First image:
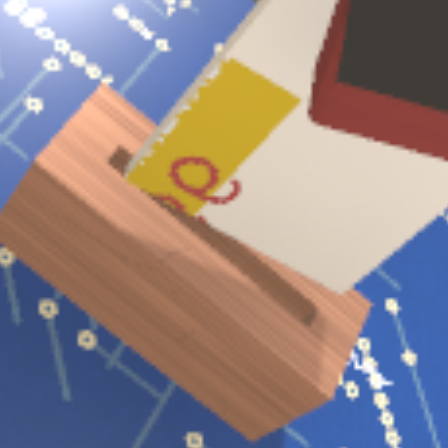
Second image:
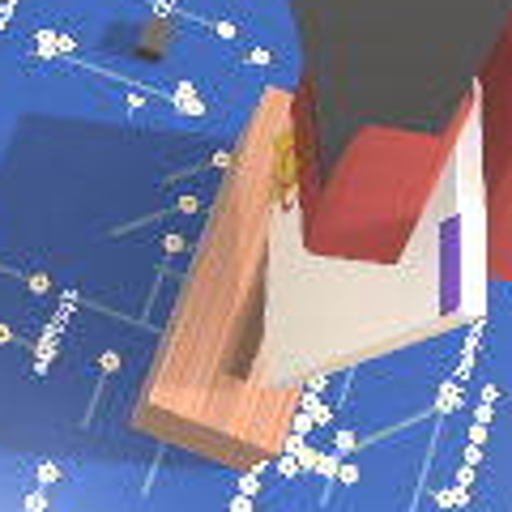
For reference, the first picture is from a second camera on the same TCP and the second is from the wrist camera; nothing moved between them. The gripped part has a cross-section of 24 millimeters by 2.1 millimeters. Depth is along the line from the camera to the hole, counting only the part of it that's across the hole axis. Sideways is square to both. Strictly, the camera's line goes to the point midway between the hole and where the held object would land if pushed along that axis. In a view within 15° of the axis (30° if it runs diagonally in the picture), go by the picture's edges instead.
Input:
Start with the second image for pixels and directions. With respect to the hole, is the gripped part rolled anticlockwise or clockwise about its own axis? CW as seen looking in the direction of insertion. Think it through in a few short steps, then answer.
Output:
Across its leading end, its midline runs from [270, 390] to [282, 141]
Matched to the hole, that would run from [236, 379] to [314, 152]
So it's rolled about 16° anticlockwise
Answer: Anticlockwise
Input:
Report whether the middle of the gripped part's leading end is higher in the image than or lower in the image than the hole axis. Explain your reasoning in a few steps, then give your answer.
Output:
Leading end at [277, 260], hole at [275, 258]
Gap along the axis ≈ 2.4 mm
Pushed straight in, it lands at [271, 268]
Its miss has a component of 10.4 px toward the bottom of the picture
Scale that way ≈ 10.15 px/mm
Offset = 10.4 / 10.15 = 1.0 mm
Answer: Lower
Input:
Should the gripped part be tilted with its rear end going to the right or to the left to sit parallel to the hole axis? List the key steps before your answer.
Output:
Leading end at [277, 260]
30 mm back along its center line: [454, 142]
If it were straight, that would be at [399, 118]
The difference has a component of 54.2 px to the right
At about 13.93 px/mm, that's 54.2 / 13.93 = 3.9 mm
Its rear end leans asin(3.9 / 30) = 7° that way, so its leading end points to the left
Answer: Left
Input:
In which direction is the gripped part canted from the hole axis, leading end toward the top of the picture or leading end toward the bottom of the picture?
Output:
Up
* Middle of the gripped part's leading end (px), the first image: [238, 233]
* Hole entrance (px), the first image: [216, 236]
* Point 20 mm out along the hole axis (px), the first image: [343, 119]
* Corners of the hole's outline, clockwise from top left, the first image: [119, 145], [319, 308], [309, 327], [106, 162]
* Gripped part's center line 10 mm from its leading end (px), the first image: [303, 168]
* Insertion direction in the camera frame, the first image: [-0.42, 0.44, 0.79]
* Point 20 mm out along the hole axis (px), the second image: [344, 176]
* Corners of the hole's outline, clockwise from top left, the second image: [299, 145], [324, 156], [246, 382], [219, 371]
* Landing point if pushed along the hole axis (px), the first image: [225, 244]
